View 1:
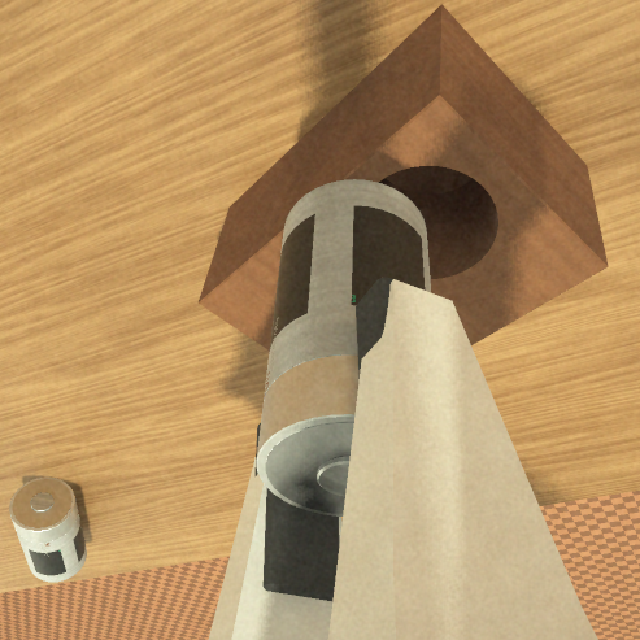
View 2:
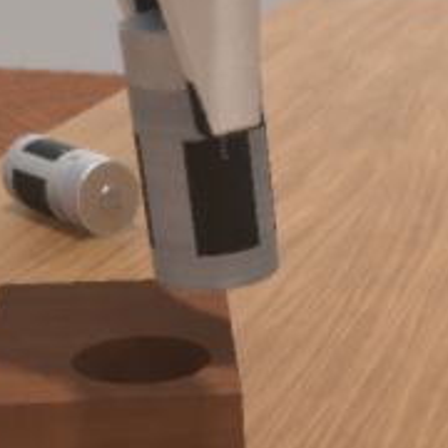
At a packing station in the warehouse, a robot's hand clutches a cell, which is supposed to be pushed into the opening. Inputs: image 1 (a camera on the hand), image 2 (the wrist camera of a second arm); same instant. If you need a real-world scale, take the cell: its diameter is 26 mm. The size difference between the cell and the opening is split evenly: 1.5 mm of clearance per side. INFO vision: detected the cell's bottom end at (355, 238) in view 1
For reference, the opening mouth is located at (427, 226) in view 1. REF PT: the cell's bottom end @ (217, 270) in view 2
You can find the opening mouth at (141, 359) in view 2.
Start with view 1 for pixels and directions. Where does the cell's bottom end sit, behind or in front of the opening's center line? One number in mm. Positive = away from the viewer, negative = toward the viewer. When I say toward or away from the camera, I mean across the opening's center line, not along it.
-10.0
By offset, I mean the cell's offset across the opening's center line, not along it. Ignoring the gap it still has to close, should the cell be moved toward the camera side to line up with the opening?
No
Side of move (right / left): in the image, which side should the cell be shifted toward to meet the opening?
Right
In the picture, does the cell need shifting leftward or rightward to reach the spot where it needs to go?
It needs shifting rightward.
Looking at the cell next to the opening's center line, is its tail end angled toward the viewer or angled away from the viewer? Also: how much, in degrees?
away, 1°
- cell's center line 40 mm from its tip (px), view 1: (351, 414)
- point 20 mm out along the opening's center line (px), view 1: (424, 292)
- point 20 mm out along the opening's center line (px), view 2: (134, 266)
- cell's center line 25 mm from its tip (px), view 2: (202, 149)
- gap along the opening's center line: 18.0 mm
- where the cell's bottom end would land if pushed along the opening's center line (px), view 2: (221, 352)
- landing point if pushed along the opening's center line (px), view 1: (363, 180)
